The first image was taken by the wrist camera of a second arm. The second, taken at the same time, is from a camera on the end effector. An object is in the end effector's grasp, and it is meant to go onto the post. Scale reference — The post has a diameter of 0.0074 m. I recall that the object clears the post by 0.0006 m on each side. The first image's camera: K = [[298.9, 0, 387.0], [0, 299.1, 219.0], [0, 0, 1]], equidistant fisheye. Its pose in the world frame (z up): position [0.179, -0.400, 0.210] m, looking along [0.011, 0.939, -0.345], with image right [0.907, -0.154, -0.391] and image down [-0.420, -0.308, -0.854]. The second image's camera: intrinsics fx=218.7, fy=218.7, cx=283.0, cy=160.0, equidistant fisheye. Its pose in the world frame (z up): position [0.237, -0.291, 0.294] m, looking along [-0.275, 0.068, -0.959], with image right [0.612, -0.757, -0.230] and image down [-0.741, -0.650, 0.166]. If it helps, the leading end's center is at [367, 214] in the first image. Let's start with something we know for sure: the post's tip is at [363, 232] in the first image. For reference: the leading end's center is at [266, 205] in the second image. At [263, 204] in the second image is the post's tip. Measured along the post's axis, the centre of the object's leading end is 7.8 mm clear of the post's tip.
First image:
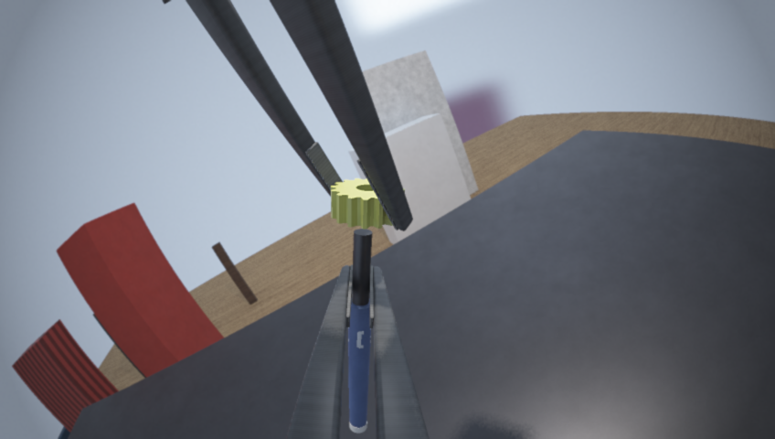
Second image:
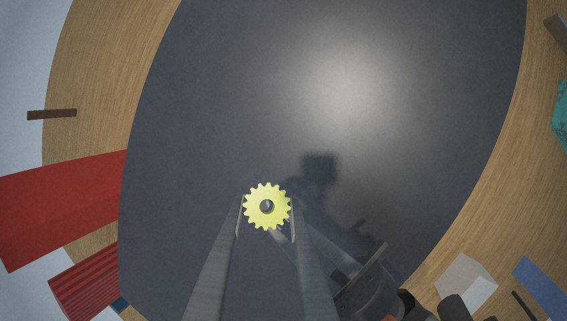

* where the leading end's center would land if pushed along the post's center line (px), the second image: [266, 204]
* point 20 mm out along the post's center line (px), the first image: [365, 181]
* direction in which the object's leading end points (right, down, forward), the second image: [-0.12, 0.11, 0.99]
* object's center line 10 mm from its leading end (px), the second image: [267, 206]
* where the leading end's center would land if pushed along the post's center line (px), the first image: [366, 233]
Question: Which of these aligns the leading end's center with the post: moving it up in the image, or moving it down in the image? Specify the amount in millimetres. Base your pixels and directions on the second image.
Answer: up, 0.1 mm
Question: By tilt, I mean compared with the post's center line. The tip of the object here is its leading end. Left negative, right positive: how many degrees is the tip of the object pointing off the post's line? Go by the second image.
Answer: -2°
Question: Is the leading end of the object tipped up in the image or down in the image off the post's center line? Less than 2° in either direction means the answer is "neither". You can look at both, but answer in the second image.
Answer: up
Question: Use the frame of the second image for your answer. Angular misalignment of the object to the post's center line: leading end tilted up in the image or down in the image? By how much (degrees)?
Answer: up, 5°
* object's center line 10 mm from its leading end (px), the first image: [367, 188]
